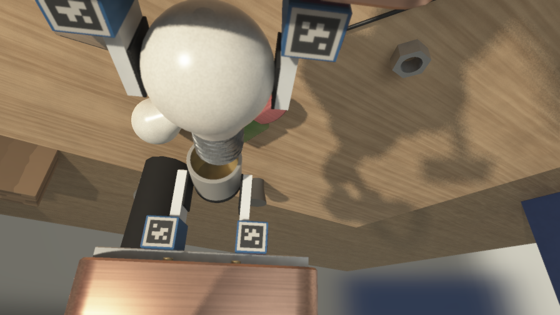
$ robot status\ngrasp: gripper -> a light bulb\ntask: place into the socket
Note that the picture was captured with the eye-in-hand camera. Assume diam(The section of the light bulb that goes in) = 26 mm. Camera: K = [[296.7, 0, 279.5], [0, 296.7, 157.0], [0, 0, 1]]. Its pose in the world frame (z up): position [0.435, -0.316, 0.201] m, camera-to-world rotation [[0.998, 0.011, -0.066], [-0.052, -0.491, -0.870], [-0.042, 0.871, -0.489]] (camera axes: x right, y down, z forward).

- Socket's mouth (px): [214, 158]
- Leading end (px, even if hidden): [219, 144]
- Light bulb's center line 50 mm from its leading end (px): [212, 81]
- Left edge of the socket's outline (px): [190, 161]
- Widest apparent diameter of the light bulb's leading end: 44 px
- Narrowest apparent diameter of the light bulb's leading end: 38 px
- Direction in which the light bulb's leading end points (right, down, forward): [-0.12, 0.46, 0.88]
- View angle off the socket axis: 28 degrees
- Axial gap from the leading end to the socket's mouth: 11.0 mm
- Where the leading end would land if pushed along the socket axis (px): [220, 154]
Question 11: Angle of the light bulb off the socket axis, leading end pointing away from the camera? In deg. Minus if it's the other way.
1
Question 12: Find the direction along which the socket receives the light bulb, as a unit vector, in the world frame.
[-0.17, -0.99, -0.01]
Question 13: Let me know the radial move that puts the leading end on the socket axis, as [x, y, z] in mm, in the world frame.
[-3.2, 0.5, 2.5]
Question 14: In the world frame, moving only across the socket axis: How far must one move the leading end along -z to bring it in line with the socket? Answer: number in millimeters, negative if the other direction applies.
-2.5
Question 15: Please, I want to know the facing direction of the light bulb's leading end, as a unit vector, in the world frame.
[-0.17, -0.98, -0.03]
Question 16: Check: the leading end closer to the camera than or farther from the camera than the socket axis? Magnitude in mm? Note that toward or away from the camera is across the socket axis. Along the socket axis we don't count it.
Farther, 1.6 mm
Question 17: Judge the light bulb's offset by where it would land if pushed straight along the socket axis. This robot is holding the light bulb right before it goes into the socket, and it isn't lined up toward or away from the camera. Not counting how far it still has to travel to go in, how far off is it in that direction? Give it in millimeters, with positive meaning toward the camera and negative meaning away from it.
-1.6 mm
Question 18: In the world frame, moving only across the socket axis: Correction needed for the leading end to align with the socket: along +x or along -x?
-x
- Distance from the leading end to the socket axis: 4.0 mm
